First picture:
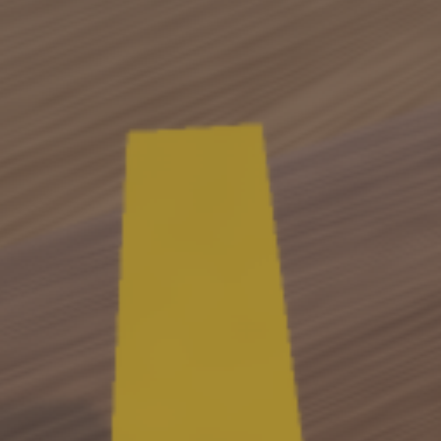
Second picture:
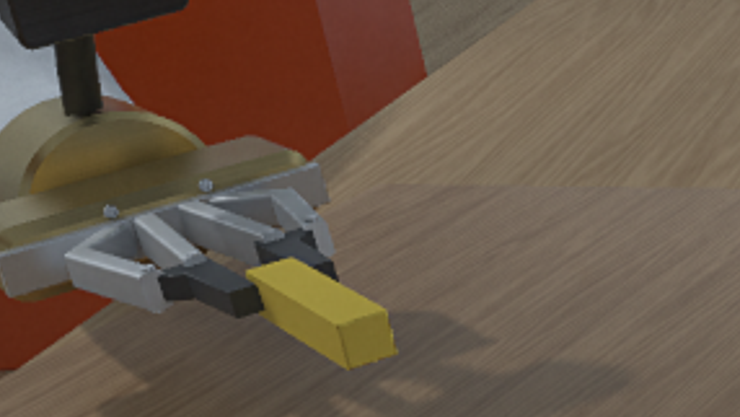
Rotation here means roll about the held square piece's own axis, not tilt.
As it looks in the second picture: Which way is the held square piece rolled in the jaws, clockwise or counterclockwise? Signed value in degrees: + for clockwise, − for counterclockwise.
1.4
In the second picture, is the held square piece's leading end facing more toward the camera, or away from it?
toward
